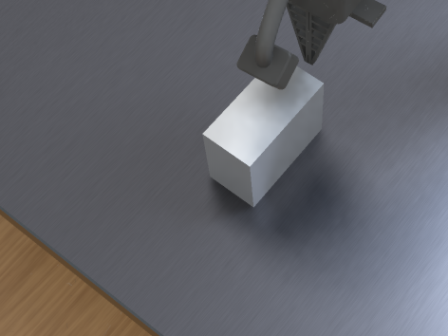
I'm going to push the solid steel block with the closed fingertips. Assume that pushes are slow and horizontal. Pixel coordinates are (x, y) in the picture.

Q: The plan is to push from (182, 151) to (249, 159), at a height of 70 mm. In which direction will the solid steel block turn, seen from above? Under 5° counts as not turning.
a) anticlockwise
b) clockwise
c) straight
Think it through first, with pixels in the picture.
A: In the picture, it goes mostly right.
The center of mass is at (265, 131). Projected to the push's height, it's at (264, 113).
The push's line passes below the center of mass.
Pushing right, below the center of mass, turns it counterclockwise.
Answer: a
